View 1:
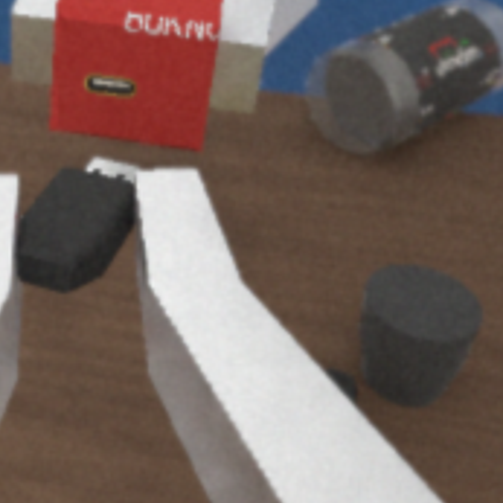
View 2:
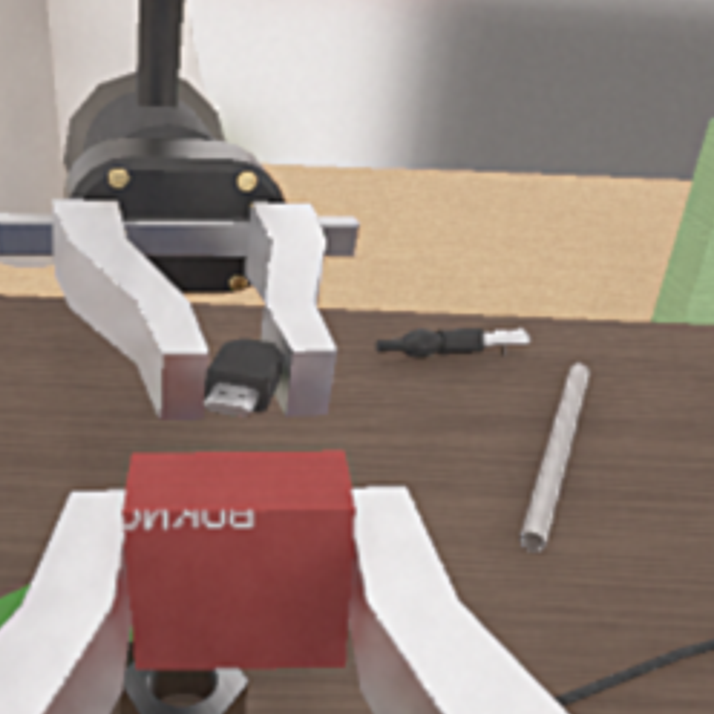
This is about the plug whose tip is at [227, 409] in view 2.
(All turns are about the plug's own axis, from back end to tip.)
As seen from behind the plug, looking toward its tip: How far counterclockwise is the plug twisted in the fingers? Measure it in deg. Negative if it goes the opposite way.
0.1

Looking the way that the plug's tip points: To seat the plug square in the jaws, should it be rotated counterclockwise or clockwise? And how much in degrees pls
0.1° clockwise
